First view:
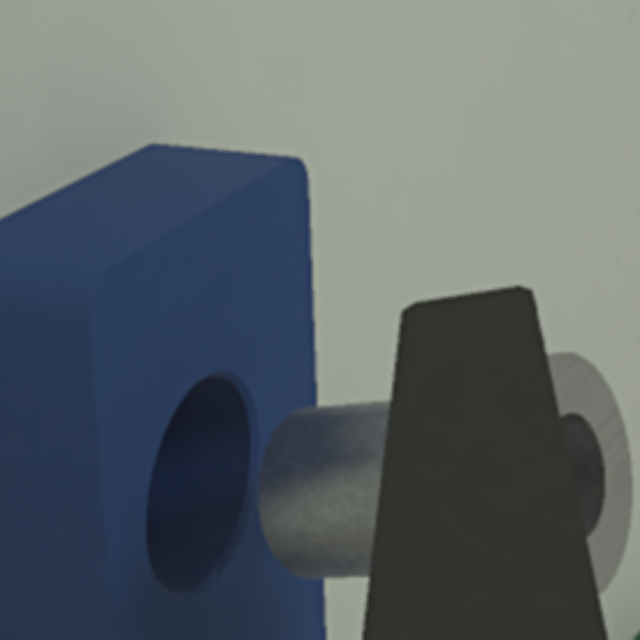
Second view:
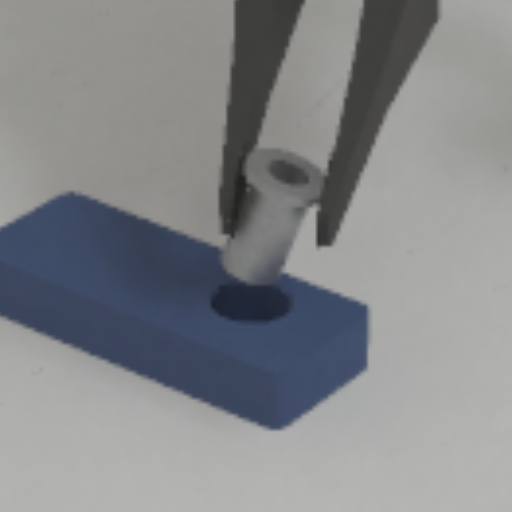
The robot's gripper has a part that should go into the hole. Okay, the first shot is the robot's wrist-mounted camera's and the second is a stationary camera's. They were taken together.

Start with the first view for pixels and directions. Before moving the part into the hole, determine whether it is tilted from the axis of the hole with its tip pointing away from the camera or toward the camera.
Away
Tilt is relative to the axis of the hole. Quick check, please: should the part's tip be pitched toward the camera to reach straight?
Yes
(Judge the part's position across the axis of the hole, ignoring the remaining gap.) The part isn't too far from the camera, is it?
Yes, it is.
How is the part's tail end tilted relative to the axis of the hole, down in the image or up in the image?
Up
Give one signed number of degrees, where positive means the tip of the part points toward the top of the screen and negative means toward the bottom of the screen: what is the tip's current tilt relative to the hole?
-10
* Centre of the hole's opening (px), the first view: (206, 483)
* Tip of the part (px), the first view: (312, 492)
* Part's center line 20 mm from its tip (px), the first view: (533, 478)
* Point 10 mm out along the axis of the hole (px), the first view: (322, 502)
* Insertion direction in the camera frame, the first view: [-0.95, -0.07, 0.29]
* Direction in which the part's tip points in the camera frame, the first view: [-0.87, 0.16, 0.47]
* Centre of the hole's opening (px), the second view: (251, 301)
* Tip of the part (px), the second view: (250, 266)
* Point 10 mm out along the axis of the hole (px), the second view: (252, 259)
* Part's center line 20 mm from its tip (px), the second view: (282, 187)
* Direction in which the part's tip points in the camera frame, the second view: [-0.34, 0.77, 0.53]
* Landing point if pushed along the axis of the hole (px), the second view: (249, 303)
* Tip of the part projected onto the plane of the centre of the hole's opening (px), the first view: (211, 476)
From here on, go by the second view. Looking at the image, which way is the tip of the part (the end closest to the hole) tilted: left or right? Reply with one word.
left
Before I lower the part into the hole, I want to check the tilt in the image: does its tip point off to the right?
No
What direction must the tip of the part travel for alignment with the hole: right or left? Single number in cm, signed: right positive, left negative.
0.04
